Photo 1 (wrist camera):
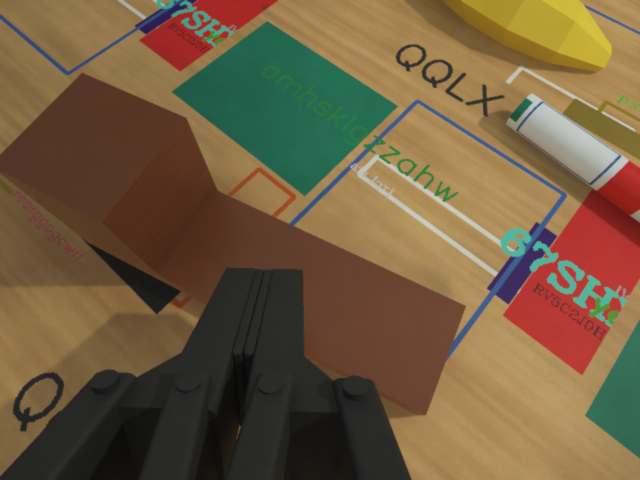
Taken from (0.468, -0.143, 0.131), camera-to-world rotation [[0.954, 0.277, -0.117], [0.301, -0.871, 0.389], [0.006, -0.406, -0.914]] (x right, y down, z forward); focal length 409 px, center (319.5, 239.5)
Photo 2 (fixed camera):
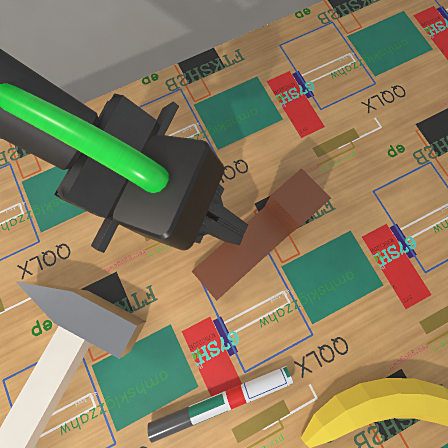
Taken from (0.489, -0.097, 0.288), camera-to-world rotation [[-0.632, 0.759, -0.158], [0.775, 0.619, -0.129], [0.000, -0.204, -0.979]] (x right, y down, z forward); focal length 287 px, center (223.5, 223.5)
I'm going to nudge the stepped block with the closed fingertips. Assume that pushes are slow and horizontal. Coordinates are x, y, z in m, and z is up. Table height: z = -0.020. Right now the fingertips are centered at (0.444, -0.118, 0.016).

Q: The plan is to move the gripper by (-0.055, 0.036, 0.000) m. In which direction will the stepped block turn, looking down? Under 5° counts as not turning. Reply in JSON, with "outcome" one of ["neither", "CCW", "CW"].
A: {"outcome": "neither"}

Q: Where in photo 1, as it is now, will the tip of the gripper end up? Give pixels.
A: (150, 156)

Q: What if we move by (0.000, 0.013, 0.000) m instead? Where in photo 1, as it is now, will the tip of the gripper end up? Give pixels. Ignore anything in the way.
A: (281, 262)

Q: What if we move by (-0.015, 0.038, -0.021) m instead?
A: (269, 211)

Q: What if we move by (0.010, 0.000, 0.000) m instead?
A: (297, 312)

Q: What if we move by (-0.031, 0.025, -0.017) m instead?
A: (216, 224)
